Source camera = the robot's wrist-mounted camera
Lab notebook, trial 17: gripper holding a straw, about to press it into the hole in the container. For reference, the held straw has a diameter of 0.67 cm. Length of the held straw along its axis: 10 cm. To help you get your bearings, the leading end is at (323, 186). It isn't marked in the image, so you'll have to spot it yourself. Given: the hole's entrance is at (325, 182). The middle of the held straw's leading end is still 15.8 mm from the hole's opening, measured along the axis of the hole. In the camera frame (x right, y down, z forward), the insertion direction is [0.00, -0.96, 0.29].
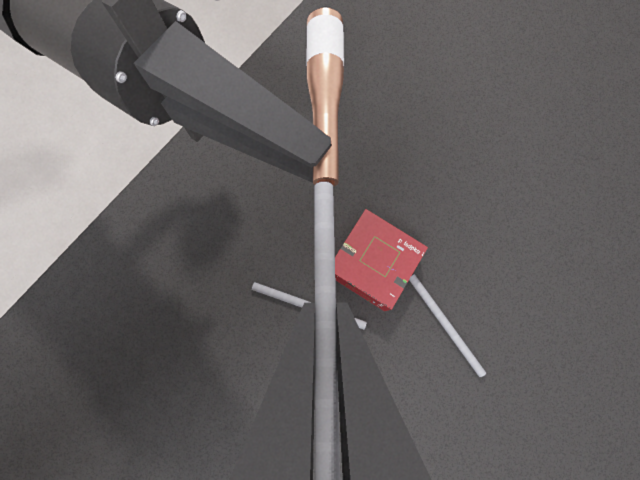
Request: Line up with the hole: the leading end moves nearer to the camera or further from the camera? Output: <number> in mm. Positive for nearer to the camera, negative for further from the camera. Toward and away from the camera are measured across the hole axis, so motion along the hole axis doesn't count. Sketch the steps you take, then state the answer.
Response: Leading end at (323, 186), hole at (325, 182)
Gap along the axis ≈ 15.8 mm
Pushed straight in, it lands at (323, 147)
Its miss has a component of 34.8 px nearer to the camera
Scale that way ≈ 1.1 px/mm
Offset = 34.8 / 1.1 = 31.6 mm
Answer: -31.6

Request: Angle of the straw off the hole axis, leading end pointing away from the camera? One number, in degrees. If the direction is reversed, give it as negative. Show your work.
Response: If it were straight, the straw would be seen about 66° from end-on
It's seen about 59° from end-on
Its back end leans 66 - 59 = 7° nearer to the camera, so its leading end points further from the camera
Answer: 7

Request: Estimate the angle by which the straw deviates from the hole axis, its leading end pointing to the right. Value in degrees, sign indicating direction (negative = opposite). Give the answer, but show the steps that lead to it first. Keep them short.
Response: Leading end at (323, 186)
50 mm back along its center line: (325, 323)
If it were straight, that would be at (324, 327)
The difference has a component of 1.5 px to the right
At about 3.12 px/mm, that's 1.5 / 3.12 = 0.5 mm
Its back end leans asin(0.5 / 50) = 1° that way, so its leading end points to the left
Answer: -1

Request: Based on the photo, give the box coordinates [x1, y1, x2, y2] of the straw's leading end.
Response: [314, 181, 332, 191]

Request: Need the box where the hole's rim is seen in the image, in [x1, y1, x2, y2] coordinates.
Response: [316, 178, 334, 186]
